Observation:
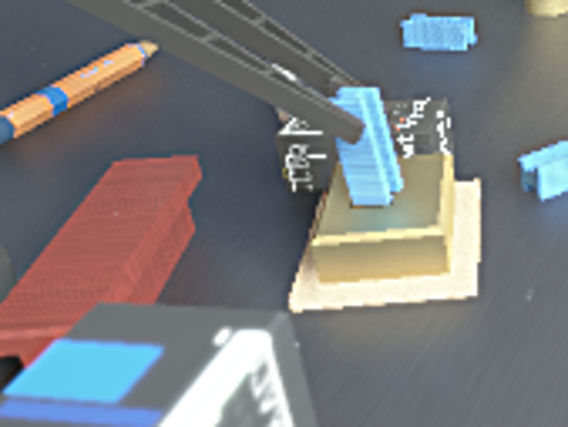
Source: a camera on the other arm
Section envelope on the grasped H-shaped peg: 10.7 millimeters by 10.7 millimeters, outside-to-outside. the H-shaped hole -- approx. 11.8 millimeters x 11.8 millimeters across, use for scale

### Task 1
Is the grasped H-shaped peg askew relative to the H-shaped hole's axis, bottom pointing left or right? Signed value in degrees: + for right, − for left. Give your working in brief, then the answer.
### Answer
Bottom at (378, 196)
30 mm back along its center line: (350, 94)
If it were straight, that would be at (360, 93)
The difference has a component of 9.8 px left
At about 3.79 px/mm, that's 9.8 / 3.79 = 2.6 mm
Its upper end leans asin(2.6 / 30) = 5° that way, so its bottom points right
=> 5

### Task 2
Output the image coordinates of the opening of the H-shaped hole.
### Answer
(373, 197)

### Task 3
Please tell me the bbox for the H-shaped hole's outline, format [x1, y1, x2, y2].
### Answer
[350, 187, 394, 208]

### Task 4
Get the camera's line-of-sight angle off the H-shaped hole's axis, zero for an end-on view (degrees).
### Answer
66°

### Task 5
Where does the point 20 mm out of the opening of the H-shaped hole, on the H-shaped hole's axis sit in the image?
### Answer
(360, 130)

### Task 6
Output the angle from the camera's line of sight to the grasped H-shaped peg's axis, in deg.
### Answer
67°

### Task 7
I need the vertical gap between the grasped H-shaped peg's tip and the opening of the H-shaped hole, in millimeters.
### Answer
0.7 mm

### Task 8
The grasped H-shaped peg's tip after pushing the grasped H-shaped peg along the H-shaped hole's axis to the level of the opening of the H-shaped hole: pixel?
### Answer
(379, 198)
